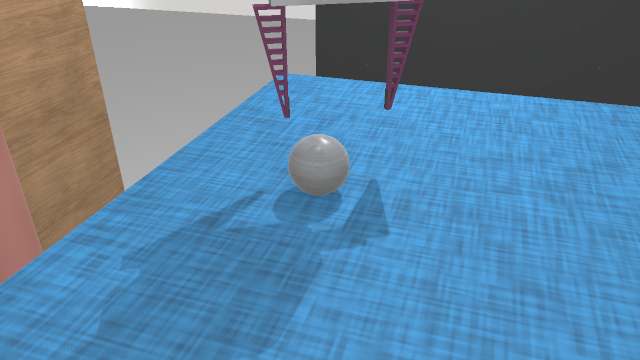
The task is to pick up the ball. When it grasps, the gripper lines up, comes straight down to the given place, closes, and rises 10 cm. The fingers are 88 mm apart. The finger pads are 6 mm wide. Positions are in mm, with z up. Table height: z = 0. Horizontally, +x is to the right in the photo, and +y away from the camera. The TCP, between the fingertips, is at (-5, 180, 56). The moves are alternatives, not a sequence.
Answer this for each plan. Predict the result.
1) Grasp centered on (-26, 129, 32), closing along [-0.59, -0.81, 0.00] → It's held firmly, and lifts cleanly.
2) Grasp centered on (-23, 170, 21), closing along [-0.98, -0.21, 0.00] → The fingers miss it, and close on air.
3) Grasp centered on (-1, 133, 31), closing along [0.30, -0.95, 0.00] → A finger catches its edge, and pushes it aside.
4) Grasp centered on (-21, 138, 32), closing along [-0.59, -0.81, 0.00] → It's held firmly, and lifts cleanly.
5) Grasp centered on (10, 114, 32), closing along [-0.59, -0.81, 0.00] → The fingers miss it, and close on air.
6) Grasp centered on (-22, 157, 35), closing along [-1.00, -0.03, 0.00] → It slips out as the fingers close.
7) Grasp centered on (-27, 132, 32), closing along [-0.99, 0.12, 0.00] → It's held firmly, and lifts cleanly.
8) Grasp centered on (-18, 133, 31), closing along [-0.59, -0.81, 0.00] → It's held firmly, and lifts cleanly.
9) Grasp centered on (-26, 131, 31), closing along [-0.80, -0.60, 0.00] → It's held firmly, and lifts cleanly.
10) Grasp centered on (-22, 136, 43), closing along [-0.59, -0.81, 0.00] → It slips out of the fingers as they lift.
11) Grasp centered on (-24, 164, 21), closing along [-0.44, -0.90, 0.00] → A finger hits the ball on the way in.
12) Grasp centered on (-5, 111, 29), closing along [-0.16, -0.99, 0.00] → A finger catches its edge, and pushes it aside.
